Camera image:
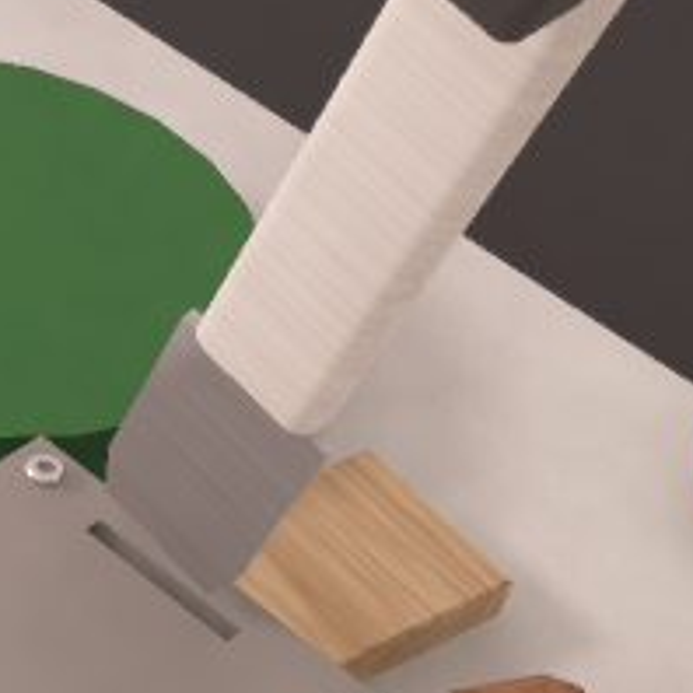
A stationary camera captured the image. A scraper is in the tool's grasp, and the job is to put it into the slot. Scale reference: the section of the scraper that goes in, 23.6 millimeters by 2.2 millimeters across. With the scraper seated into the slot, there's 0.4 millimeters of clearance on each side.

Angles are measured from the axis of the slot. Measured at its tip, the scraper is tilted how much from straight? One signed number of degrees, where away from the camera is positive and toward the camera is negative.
+9°

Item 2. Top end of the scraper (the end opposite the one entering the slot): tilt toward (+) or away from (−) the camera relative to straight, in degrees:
9°

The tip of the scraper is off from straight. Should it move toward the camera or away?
toward

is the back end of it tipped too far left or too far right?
right

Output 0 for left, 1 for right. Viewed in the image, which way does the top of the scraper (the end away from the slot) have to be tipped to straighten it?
0

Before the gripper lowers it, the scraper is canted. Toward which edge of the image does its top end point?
Right

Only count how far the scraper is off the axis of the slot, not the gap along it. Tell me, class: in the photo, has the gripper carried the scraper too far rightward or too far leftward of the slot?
It has carried it too far leftward.

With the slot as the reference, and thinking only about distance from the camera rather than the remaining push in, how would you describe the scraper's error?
Further from the camera than the target

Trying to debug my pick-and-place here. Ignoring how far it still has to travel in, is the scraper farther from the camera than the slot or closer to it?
Farther

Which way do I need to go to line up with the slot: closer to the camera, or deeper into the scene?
Closer to the camera.
